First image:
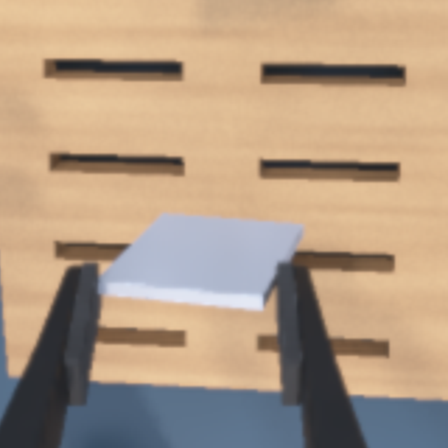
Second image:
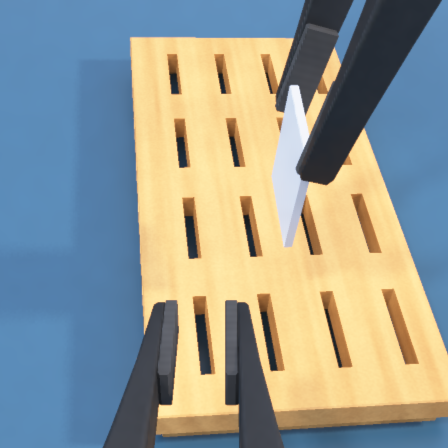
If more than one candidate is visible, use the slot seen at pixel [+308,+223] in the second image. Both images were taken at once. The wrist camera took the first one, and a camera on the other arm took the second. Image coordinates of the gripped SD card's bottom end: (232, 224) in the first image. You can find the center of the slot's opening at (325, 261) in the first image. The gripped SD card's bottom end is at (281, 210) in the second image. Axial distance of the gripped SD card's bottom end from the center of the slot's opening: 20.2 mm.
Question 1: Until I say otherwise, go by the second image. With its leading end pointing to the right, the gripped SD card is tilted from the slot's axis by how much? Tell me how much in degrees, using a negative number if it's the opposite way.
-2
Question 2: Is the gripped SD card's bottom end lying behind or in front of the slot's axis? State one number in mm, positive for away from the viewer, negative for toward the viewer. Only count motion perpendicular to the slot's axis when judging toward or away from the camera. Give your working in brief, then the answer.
The second image: leading end at (281, 210), slot at (308, 223)
The first image: leading end at (232, 224), slot at (325, 261)
Let g be the gap along the axis, d the offset away from the second image's camera, and s the offset to the right in the second image
s ≈ -8.2 mm
In the second image it looks 1.9 mm out along the axis: 0.73 g + 0.68 d + 0.02 s = 1.9
In the first image it looks -15.8 mm across the axis (right is positive): 0.96 d - 0.27 s = -15.8
Solving: g = 20.3 mm, d = -18.8 mm
Final answer: -18.8
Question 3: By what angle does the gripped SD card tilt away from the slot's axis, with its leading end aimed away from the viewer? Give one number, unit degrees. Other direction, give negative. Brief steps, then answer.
Leading end at (281, 210)
30 mm back along its center line: (300, 127)
If it were straight, that would be at (297, 116)
The difference has a component of 9.9 px toward the viewer
At about 2.59 px/mm, that's 9.9 / 2.59 = 3.8 mm
Its tail end leans asin(3.8 / 30) = 7° that way, so its leading end points away from the viewer
Final answer: 7
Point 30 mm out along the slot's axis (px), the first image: (321, 325)
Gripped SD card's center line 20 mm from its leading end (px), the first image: (200, 265)
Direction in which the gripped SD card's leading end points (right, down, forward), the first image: [0.25, -0.33, 0.91]
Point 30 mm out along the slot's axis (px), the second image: (325, 143)
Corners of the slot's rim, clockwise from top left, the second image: (295, 195), (307, 194), (323, 254), (310, 255)
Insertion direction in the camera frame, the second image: [-0.07, 0.65, 0.75]
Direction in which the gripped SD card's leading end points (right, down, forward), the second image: [-0.09, 0.55, 0.83]
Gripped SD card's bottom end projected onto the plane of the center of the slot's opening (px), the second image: (272, 263)
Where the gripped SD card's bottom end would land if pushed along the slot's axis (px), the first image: (243, 190)
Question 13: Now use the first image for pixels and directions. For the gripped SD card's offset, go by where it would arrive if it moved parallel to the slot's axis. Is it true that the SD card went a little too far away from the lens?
No
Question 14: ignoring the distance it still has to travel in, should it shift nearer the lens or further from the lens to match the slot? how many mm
further from the lens, 10.9 mm
